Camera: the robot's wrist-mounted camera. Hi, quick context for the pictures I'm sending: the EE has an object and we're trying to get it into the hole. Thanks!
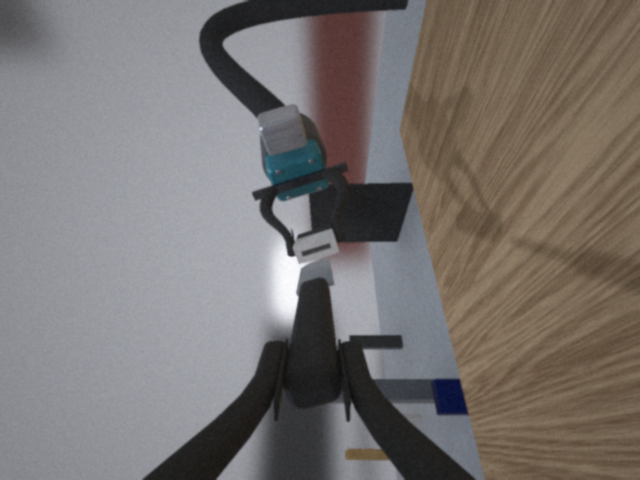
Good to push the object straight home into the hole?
No. Shift the object 5.6 mm toward the top of the picture. Then slide it straight in.

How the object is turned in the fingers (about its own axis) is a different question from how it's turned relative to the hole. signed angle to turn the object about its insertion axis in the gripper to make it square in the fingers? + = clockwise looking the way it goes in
+18°

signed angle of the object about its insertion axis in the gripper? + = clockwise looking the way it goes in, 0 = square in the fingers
-18°
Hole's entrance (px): x=316, y=249
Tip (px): x=315, y=262
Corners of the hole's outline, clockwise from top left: x=300, y=251, x=329, y=242, x=331, y=248, x=302, y=256
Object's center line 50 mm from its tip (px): x=315, y=283
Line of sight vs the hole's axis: 12 degrees
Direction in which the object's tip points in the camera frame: [0.00, -0.18, 0.98]
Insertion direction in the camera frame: [0.00, -0.18, 0.98]

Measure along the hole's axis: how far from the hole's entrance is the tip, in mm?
Hard to tell from nearly end-on: probably 6 to 31 mm. A look from the side would settle it.
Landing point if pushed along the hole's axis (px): x=315, y=257
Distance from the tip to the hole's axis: 5.6 mm
